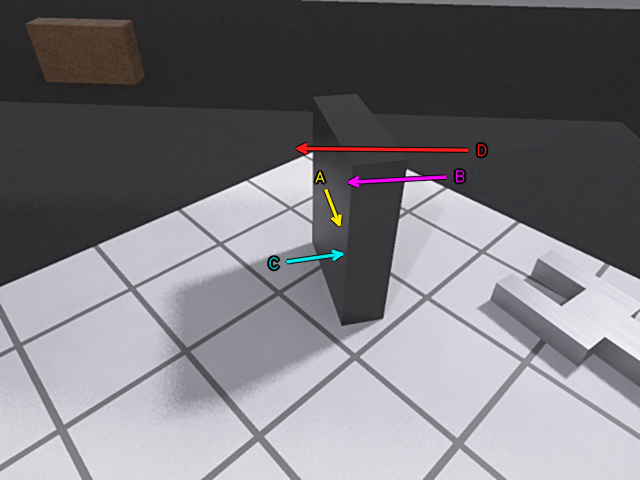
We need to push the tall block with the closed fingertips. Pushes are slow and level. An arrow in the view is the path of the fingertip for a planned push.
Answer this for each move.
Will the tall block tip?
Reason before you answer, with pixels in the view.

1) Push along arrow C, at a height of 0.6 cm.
Center of mass: [348, 210]
Path: [287, 261] to [341, 253]
The push is 0.6 cm up, and the edge of the base is 1.3 cm past the center of mass.
Tipping takes table friction over about 2.2, and most tables have less.
Answer: No.
